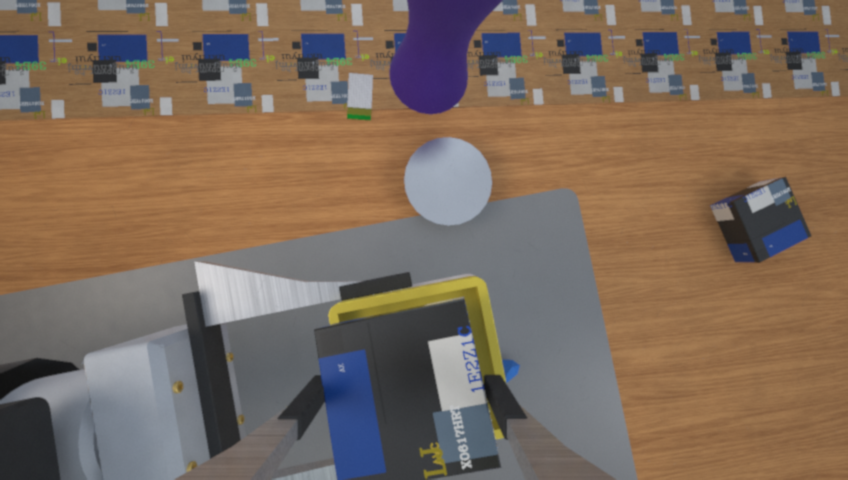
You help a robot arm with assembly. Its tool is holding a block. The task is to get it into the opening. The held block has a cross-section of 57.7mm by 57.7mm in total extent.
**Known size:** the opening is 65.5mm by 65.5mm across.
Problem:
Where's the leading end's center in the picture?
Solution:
[411, 378]

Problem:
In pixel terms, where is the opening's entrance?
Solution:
[421, 370]

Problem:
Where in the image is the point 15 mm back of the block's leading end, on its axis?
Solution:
[405, 388]

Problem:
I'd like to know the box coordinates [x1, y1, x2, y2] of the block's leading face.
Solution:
[335, 296, 495, 462]

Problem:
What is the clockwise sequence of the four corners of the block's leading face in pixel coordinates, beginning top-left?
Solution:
[335, 323], [464, 296], [495, 439], [358, 462]

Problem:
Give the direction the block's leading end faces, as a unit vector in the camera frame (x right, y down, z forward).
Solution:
[0.11, 0.13, 0.98]

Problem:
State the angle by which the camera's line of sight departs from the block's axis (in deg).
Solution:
16

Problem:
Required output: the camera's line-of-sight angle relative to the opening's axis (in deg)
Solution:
19

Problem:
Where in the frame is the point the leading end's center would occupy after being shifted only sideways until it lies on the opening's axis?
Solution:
[420, 380]

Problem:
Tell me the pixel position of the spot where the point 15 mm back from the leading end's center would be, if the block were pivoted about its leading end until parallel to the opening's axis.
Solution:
[410, 393]

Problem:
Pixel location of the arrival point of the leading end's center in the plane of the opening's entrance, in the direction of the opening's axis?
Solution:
[412, 368]

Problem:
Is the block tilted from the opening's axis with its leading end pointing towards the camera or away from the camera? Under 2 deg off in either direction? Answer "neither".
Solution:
away

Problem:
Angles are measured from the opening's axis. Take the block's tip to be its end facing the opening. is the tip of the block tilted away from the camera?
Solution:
yes

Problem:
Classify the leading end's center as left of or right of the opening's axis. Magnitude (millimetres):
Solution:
3.9 mm left

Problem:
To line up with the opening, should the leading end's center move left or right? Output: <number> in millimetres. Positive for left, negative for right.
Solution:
-3.9

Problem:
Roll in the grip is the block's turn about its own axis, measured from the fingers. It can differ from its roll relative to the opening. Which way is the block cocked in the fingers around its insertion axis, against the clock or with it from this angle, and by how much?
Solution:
Against the clock, 12°

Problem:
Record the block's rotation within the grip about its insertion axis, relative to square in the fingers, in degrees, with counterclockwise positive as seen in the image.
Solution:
+12°

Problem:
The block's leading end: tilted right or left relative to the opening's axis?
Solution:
right

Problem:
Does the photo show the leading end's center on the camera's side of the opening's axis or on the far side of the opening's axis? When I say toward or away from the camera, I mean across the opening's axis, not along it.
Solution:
camera's side

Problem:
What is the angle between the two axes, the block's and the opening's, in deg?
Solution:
9
